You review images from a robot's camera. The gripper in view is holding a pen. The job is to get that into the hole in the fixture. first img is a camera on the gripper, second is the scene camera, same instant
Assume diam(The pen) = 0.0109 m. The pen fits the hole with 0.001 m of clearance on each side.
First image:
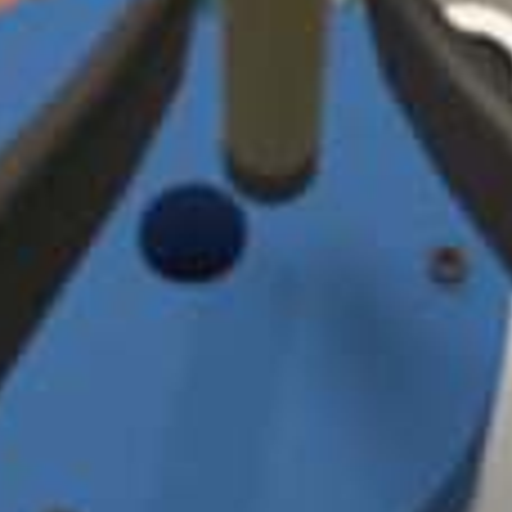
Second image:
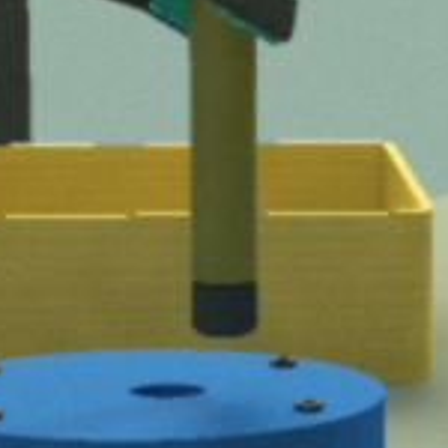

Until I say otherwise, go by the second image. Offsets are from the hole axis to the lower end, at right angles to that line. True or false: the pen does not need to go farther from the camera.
False
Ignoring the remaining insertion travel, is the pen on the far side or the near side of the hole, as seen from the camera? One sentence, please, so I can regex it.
It is on the near side.
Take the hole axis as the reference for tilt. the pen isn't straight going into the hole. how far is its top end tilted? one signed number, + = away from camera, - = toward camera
-3.3°
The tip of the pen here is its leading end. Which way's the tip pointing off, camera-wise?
Away from the camera.
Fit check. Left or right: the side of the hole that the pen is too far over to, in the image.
Right
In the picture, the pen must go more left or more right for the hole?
More left
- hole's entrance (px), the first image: [192, 233]
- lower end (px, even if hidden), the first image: [270, 164]
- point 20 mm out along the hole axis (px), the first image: [182, 148]
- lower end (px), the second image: [224, 331]
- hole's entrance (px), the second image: [167, 390]
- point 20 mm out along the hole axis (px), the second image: [165, 270]
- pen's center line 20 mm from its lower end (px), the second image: [224, 211]
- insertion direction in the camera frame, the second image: [0.01, 0.98, 0.20]
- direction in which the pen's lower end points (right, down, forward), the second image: [0.01, 0.97, 0.26]
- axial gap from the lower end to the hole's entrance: 10 mm
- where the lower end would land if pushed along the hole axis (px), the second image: [225, 392]
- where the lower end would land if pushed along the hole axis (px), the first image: [271, 206]
